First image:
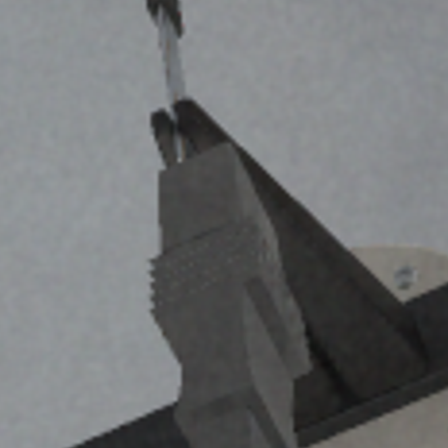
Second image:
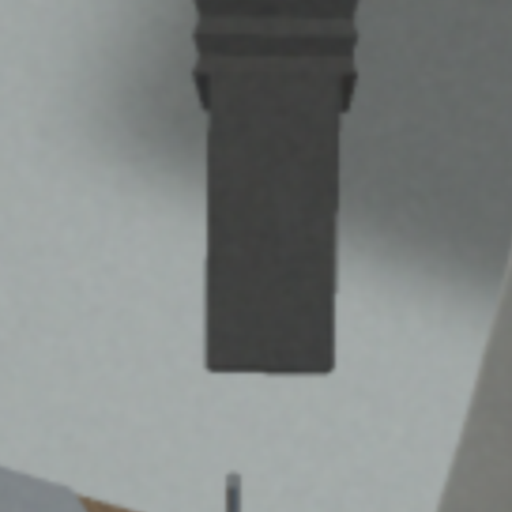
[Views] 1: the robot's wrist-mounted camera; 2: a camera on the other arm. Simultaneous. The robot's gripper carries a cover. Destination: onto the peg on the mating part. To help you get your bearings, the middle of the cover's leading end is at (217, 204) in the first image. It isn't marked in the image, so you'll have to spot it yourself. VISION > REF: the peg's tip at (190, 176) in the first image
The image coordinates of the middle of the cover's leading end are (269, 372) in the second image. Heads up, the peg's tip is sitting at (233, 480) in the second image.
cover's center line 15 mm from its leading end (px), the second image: (273, 197)
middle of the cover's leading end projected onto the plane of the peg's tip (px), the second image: (269, 480)
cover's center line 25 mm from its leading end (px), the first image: (227, 293)
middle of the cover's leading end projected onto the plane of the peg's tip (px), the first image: (210, 166)
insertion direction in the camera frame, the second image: [0.00, 0.97, 0.24]
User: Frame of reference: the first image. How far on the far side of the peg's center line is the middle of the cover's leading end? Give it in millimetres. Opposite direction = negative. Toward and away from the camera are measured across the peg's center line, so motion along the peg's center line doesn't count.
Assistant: -1.1
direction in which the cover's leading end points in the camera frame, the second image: [-0.02, 1.00, 0.09]
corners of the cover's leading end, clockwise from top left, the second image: (203, 370), (334, 372), (327, 374), (213, 372)
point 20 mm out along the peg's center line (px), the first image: (203, 260)
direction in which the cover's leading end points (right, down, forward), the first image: [-0.07, -0.52, 0.85]
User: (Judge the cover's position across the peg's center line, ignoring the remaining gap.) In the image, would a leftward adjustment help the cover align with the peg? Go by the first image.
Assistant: Yes
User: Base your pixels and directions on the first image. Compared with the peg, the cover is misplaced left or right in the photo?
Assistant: Right
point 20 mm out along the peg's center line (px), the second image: (233, 250)
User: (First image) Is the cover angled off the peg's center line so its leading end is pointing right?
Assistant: yes
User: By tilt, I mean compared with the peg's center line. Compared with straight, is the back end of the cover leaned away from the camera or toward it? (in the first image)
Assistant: Toward the camera
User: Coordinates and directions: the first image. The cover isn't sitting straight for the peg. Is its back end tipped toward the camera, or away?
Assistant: Toward
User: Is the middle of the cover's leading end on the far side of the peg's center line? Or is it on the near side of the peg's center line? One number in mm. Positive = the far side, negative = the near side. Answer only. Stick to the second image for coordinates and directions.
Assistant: 0.1
